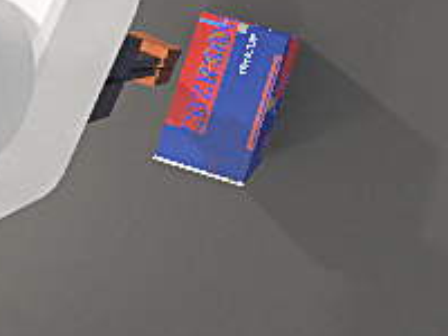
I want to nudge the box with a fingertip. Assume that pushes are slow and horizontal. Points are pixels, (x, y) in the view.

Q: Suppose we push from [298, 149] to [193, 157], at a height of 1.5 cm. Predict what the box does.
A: It slides, and turns clockwise by about 50° (seen from above).
